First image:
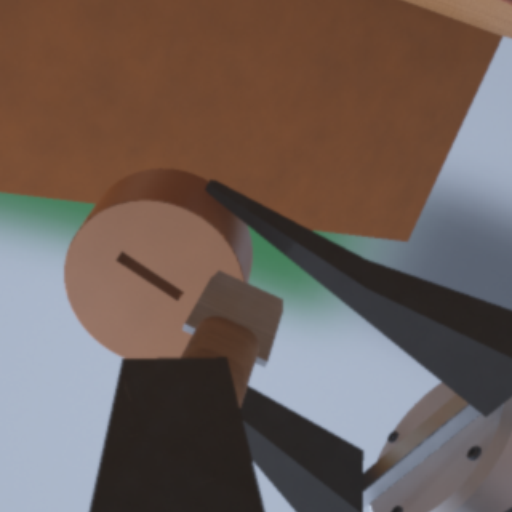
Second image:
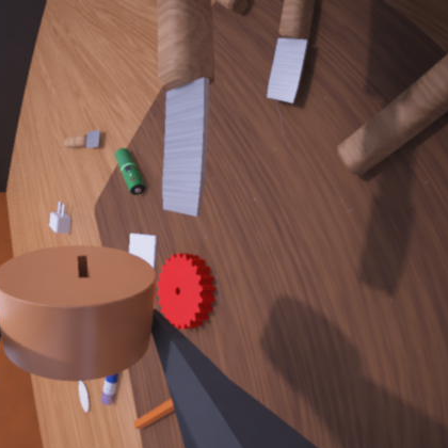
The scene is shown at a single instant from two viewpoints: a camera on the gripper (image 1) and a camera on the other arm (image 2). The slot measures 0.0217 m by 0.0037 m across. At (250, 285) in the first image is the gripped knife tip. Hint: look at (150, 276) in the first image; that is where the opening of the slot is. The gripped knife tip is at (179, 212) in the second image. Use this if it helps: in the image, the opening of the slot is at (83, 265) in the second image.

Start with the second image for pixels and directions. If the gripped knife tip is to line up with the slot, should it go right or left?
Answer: Left
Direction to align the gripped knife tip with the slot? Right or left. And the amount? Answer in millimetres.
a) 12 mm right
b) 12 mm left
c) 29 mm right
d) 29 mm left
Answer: d
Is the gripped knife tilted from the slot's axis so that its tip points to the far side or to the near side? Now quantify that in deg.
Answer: Near side, 7°
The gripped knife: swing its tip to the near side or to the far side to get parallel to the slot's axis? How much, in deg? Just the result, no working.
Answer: Far side, 7°
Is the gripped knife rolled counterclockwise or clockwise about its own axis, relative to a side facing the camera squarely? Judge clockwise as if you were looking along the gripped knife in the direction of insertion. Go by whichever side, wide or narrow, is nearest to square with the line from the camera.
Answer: Counterclockwise
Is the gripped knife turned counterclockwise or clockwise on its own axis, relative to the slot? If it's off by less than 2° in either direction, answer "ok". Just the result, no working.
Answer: Counterclockwise
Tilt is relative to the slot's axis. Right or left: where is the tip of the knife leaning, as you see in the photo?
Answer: left
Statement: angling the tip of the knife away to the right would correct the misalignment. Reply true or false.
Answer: true
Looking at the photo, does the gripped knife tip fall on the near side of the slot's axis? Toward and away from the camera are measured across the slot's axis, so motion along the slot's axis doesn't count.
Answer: Yes
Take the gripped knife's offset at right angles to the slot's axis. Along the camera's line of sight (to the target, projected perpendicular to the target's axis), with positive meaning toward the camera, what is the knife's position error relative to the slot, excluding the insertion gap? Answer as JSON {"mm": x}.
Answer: {"mm": 15}
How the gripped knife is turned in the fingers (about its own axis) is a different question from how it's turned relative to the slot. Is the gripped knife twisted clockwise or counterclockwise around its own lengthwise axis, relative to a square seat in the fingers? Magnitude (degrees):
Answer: Clockwise, 19°
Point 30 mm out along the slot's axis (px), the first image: (127, 328)
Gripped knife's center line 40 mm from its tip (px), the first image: (221, 352)
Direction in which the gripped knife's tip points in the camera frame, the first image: [0.23, -0.50, 0.84]
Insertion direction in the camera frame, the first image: [0.17, -0.60, 0.78]
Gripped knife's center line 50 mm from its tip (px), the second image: (185, 43)
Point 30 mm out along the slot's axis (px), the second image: (81, 178)
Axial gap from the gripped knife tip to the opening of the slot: 23 mm
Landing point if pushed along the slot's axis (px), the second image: (172, 288)
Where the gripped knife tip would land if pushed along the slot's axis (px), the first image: (257, 248)
